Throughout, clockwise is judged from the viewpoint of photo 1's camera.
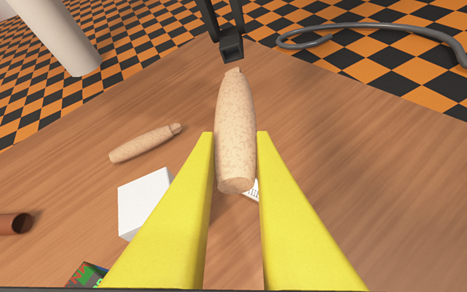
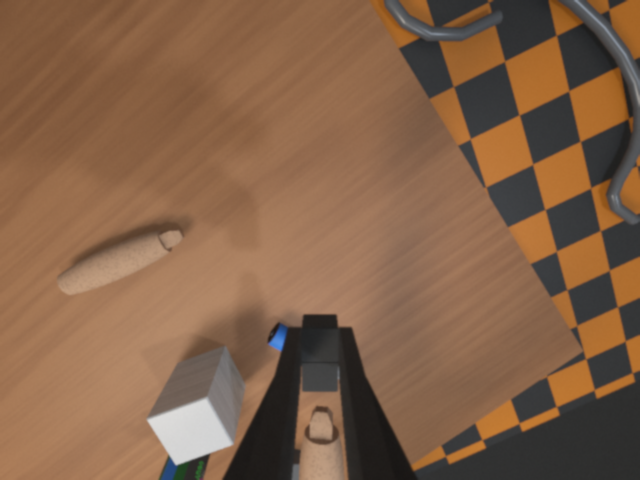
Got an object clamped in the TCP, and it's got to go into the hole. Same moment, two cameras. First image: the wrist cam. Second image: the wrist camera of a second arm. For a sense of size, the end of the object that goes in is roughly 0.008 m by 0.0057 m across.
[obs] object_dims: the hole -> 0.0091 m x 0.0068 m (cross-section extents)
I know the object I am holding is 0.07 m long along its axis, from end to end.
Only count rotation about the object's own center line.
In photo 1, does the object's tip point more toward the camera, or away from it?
away
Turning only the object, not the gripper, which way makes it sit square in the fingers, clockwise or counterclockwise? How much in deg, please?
clockwise, 23°
